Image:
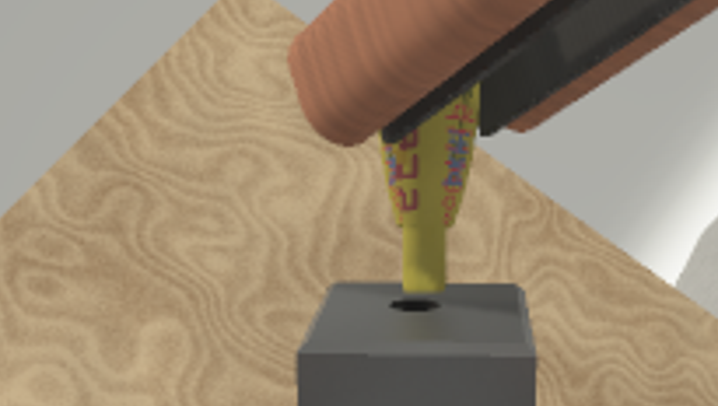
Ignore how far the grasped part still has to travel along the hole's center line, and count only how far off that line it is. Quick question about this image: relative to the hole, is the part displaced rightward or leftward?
It's displaced rightward.
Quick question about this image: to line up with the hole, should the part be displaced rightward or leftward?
It should be displaced leftward.
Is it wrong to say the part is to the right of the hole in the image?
No
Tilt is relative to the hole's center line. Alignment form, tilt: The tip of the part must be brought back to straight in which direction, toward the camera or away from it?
The tip must be brought back 14° away from the camera.
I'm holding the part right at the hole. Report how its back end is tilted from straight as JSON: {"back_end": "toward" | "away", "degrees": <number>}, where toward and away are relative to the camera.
{"back_end": "away", "degrees": 14}
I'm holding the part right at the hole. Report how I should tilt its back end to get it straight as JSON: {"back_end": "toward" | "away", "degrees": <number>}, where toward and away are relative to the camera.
{"back_end": "toward", "degrees": 14}
